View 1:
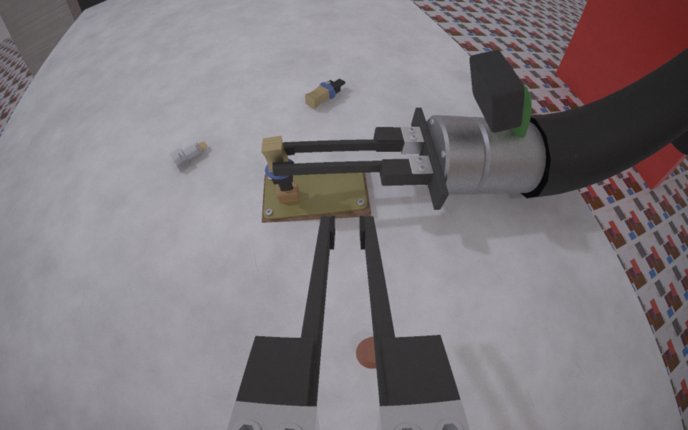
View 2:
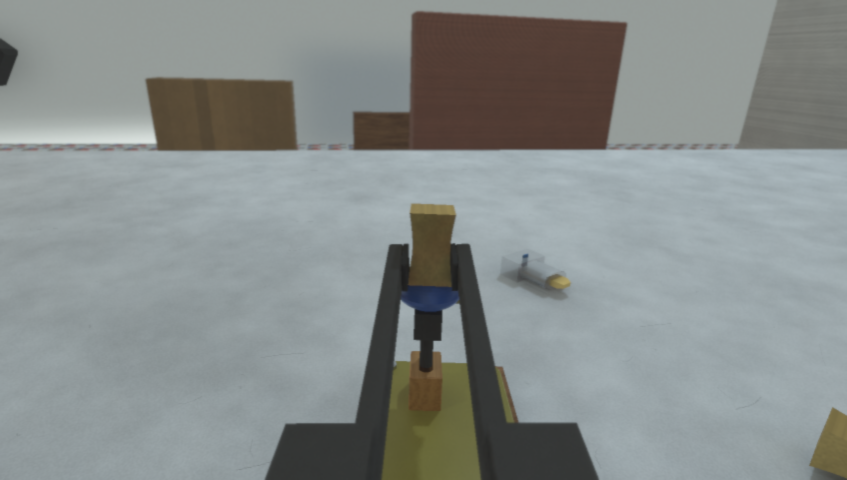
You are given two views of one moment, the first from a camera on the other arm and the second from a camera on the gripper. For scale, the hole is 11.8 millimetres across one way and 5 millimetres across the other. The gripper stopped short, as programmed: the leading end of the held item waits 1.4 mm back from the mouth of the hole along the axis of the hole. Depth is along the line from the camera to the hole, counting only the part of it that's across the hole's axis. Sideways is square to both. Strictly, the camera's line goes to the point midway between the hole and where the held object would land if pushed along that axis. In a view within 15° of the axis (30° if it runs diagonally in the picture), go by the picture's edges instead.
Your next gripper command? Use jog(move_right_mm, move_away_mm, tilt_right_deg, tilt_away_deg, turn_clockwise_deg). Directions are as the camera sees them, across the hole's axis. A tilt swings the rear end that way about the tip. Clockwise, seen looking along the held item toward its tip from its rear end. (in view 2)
jog(0.1, 0.0, 0, 0, 0)
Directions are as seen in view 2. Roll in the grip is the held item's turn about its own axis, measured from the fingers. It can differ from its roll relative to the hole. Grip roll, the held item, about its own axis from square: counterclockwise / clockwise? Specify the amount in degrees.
0°
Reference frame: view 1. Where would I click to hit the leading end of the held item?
[286, 187]
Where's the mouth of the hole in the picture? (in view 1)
[286, 188]
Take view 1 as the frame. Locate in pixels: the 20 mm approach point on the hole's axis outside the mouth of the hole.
[281, 174]
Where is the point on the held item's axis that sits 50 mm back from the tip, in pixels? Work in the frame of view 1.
[273, 147]
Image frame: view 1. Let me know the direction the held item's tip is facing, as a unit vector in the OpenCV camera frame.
[0.07, 0.53, 0.84]
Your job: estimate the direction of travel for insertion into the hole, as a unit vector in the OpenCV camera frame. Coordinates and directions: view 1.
[0.07, 0.52, 0.85]
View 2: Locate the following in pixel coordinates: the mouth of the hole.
[425, 363]
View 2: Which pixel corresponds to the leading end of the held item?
[425, 360]
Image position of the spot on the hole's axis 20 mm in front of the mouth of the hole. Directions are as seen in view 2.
[427, 311]
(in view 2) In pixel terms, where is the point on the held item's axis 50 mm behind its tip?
[432, 222]
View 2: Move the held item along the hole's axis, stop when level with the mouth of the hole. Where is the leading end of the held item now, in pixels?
[425, 363]
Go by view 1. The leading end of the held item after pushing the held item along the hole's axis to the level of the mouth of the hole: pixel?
[286, 188]
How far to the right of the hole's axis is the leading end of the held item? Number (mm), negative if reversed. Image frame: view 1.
0
